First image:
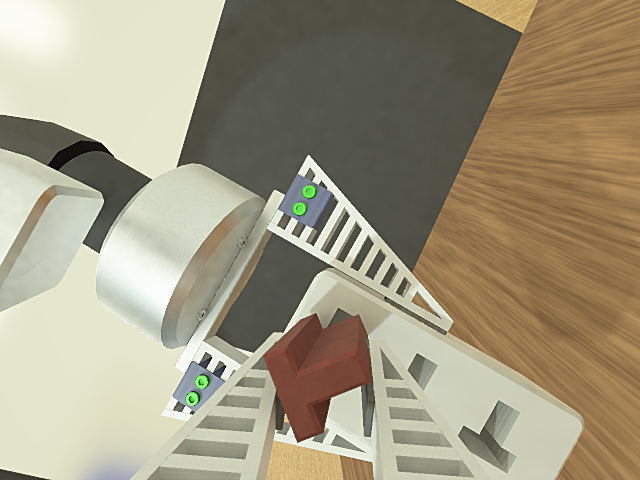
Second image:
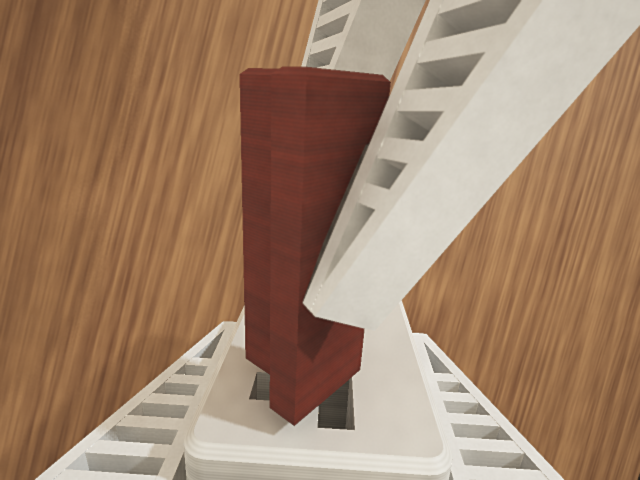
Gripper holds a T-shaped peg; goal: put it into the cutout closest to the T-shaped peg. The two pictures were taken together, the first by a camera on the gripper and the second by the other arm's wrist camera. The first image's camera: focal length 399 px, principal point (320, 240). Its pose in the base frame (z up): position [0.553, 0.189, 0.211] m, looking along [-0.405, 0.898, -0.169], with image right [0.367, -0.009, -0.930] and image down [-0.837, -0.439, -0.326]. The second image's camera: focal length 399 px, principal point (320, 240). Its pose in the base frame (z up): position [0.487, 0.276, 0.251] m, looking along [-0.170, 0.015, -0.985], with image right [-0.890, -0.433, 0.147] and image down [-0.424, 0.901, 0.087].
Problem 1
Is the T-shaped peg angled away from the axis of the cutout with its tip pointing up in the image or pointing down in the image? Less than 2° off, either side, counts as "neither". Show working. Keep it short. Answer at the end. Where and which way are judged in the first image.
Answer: Tip at (337, 334)
50 mm back along its center line: (325, 370)
If it were straight, that would be at (332, 373)
The difference has a component of 2.9 px up in the image
At about 4.12 px/mm, that's 2.9 / 4.12 = 0.7 mm
Its back end leans asin(0.7 / 50) = 1° that way, so its tip points down in the image
Answer: neither
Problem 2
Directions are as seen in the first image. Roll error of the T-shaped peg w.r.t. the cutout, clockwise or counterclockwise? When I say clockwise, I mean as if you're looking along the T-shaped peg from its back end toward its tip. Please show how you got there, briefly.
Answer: Across its tip, its midline runs from (314, 343) to (360, 324)
Matched to the cutout, that would run from (325, 356) to (349, 312)
So it's rolled about 37° clockwise
Answer: clockwise
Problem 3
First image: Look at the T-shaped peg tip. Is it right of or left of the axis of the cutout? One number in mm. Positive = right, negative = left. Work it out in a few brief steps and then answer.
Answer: Tip at (337, 334), cutout at (334, 338)
Gap along the axis ≈ 3.1 mm
Pushed straight in, it lands at (337, 332)
Its miss has a component of 3.2 px right
Scale that way ≈ 2.64 px/mm
Offset = 3.2 / 2.64 = 1.2 mm
Answer: 1.2
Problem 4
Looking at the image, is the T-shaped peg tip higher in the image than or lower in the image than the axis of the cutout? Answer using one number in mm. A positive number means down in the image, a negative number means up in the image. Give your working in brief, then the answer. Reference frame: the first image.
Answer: Tip at (337, 334), cutout at (334, 338)
Gap along the axis ≈ 3.1 mm
Pushed straight in, it lands at (337, 332)
Its miss has a component of 5.5 px up in the image
Scale that way ≈ 2.67 px/mm
Offset = 5.5 / 2.67 = 2.1 mm
Answer: -2.1
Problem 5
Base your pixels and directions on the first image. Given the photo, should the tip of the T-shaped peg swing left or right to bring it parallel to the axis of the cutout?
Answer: left
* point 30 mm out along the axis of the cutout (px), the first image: (331, 358)
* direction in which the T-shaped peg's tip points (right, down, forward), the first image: [0.10, 0.06, 0.99]
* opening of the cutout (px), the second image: (302, 388)
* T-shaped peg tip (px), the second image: (292, 375)
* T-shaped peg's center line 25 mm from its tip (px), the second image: (295, 269)
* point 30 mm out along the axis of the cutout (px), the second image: (307, 259)
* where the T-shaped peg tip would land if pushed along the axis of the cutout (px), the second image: (291, 387)
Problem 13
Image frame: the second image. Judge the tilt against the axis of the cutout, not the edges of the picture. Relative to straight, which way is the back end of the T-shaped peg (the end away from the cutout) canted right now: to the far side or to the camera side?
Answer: Camera side
